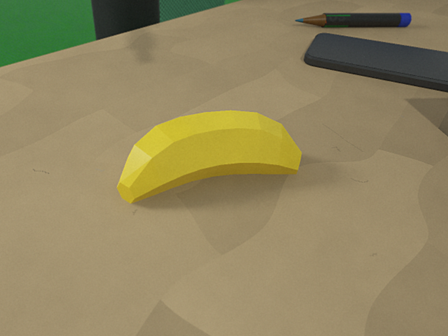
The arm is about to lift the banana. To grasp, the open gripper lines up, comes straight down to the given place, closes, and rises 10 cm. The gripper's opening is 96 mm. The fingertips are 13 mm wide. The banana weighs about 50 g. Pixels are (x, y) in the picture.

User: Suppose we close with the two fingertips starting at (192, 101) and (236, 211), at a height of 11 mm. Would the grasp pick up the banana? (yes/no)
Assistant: yes
